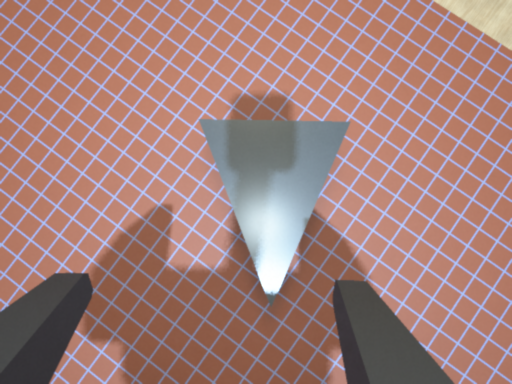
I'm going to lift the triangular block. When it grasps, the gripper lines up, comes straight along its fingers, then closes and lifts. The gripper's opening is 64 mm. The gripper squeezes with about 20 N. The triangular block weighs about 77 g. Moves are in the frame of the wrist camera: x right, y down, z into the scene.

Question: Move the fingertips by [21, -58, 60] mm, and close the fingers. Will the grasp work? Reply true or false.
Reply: false

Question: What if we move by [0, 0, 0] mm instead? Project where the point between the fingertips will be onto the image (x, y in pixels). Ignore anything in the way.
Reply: [211, 284]

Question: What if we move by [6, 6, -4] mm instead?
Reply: [232, 314]

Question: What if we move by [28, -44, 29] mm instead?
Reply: [303, 136]

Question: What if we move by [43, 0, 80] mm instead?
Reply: [318, 240]
